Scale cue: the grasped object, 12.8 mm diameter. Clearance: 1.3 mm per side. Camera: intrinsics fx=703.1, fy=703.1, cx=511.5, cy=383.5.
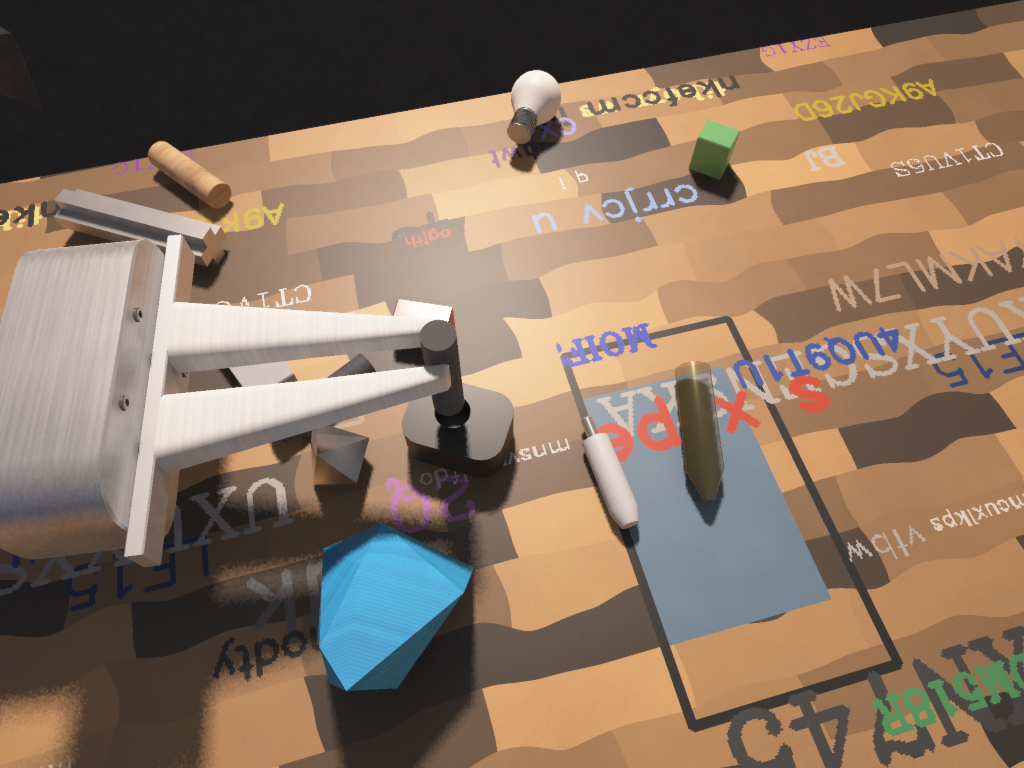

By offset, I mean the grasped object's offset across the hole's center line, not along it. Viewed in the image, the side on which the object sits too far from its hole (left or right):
Left
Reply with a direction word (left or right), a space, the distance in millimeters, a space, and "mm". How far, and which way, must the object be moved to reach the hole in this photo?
right 0.9 mm
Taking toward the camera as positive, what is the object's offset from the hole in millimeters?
0.9 mm
